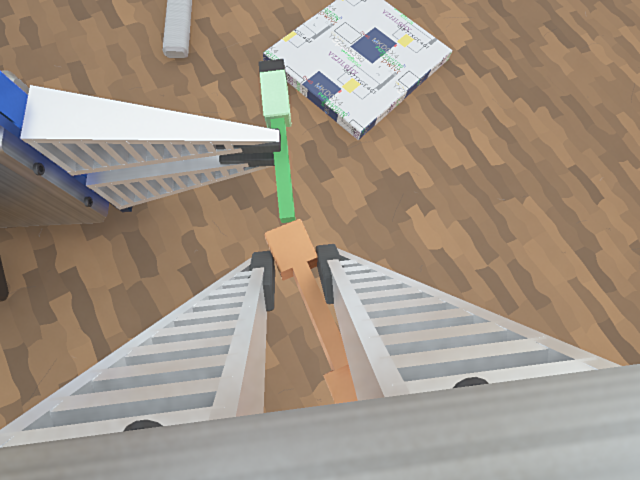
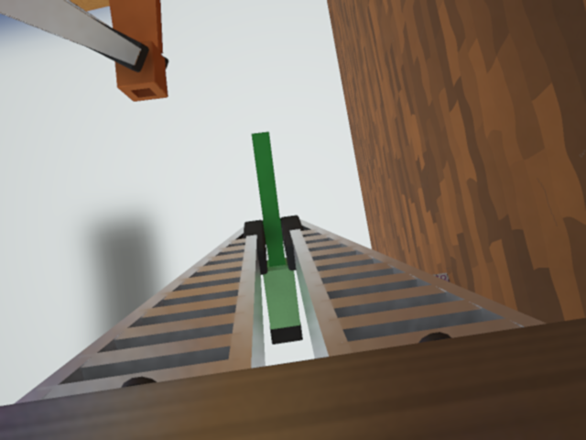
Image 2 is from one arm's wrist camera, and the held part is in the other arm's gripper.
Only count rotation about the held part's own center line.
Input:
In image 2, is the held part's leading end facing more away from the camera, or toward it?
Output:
toward
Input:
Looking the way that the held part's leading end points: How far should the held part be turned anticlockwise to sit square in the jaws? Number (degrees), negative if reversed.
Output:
0
